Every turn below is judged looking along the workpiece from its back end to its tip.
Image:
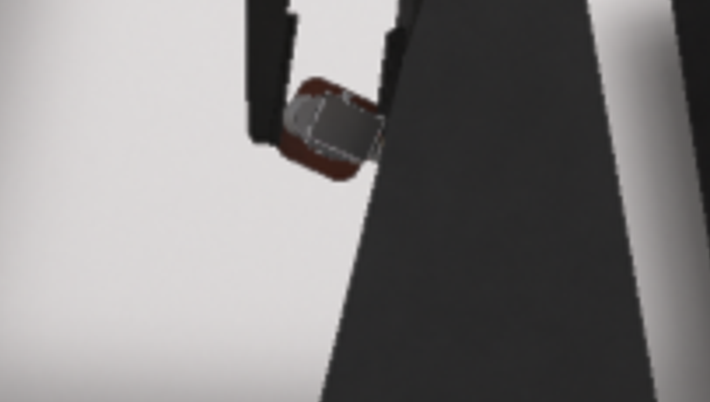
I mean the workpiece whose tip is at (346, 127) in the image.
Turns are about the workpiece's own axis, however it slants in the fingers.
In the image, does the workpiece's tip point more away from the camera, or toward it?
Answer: Toward

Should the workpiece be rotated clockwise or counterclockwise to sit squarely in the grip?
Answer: Clockwise
